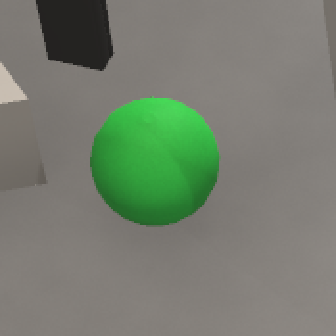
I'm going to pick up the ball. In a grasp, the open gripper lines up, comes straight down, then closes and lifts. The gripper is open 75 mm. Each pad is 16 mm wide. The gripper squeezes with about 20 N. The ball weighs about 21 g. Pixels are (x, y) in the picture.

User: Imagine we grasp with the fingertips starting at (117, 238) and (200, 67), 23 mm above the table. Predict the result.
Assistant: It's held firmly, and lifts cleanly.
